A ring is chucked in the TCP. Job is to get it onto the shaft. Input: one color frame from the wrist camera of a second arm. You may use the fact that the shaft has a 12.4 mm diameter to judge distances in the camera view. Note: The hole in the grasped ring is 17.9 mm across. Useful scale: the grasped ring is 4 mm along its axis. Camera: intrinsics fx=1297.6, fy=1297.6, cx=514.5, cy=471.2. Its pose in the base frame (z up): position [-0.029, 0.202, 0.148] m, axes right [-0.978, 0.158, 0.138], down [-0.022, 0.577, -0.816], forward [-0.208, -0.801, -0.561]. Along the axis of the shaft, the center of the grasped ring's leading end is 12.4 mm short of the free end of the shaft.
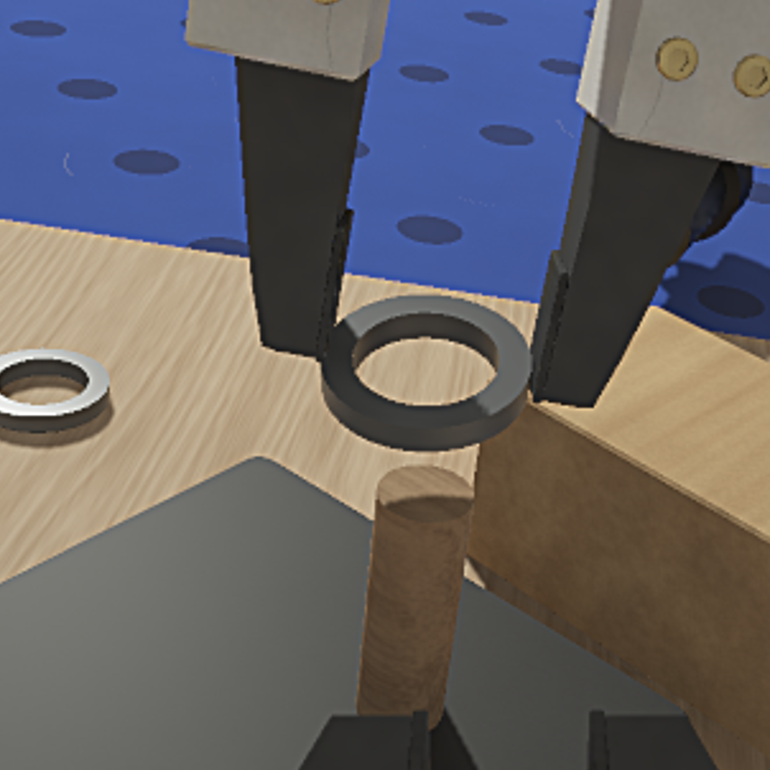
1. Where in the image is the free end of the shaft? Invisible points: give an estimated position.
[425, 492]

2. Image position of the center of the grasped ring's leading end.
[426, 383]

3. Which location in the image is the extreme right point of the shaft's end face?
[474, 498]

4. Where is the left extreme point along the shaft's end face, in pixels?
[376, 487]

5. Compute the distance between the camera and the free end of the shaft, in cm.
16.4 cm

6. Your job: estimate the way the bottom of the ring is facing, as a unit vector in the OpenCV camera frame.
[-0.05, 0.72, 0.69]

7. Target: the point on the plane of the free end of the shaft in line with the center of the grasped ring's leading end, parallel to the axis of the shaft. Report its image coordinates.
[416, 465]

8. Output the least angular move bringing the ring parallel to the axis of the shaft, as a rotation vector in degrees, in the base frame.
[9, -6, 0]

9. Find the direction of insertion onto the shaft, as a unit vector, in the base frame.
[0.00, 0.00, -1.00]

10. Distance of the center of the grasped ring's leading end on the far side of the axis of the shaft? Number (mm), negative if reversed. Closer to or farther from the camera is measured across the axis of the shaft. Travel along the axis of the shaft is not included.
5.9

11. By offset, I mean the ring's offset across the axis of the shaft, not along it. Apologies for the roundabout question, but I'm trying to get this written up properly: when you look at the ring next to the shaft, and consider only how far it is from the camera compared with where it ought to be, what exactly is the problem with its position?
It's too far from the camera

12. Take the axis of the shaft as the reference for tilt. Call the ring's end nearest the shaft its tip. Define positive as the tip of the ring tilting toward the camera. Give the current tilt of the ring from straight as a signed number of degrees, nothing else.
-10

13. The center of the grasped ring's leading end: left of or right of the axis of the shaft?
Left

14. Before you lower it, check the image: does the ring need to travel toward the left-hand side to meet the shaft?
No

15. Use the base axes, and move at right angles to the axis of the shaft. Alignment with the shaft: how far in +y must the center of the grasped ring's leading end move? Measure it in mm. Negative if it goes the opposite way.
6.1

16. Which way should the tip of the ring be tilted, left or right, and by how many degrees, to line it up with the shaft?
Left, 5 degrees

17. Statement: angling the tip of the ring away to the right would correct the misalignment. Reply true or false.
false
